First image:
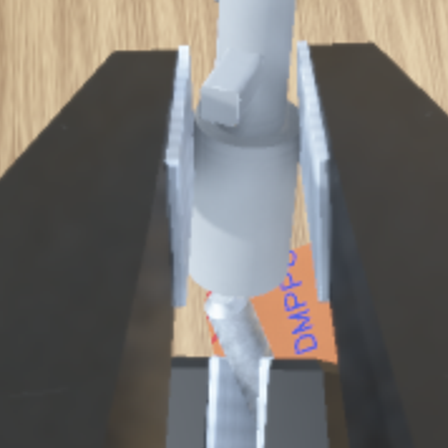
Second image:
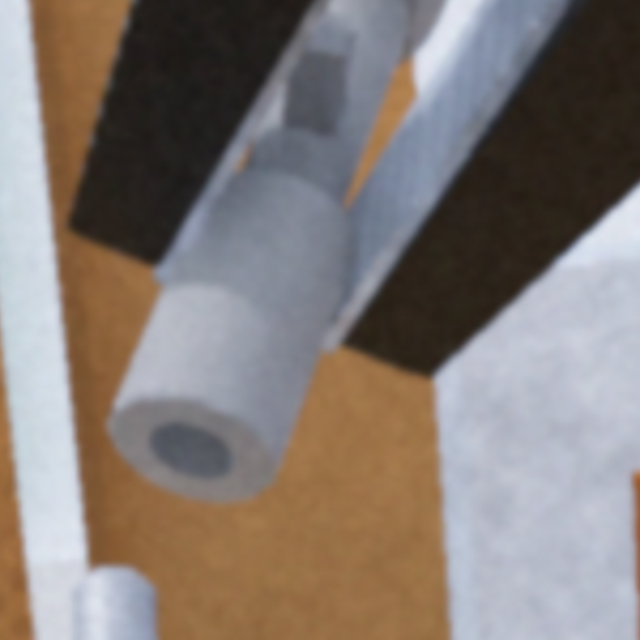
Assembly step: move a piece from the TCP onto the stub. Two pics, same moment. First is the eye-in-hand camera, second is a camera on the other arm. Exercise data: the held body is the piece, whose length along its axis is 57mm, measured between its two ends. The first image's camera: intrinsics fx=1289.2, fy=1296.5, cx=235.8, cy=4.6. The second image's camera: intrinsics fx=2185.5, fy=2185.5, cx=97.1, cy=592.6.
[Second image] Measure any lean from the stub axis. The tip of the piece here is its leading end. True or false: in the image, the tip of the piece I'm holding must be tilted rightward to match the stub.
True
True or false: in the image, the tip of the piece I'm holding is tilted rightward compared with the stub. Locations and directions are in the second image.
False
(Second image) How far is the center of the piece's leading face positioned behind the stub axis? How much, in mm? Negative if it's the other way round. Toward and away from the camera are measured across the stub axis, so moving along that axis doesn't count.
-2.6
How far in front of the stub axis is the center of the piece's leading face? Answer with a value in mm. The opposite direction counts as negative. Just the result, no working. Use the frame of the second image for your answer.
2.6
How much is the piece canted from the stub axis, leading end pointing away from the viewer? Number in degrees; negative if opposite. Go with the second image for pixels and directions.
-10
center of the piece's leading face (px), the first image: (237, 265)
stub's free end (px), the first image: (223, 294)
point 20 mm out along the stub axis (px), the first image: (166, 162)
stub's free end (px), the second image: (113, 576)
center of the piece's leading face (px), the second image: (191, 451)
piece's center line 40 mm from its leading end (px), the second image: (358, 18)
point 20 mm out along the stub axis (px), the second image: (110, 298)
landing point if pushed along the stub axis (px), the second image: (194, 558)
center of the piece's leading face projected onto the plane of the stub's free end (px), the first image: (256, 312)
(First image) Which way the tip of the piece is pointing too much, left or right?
It points too much to the left.
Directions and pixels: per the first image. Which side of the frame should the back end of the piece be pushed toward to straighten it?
Left
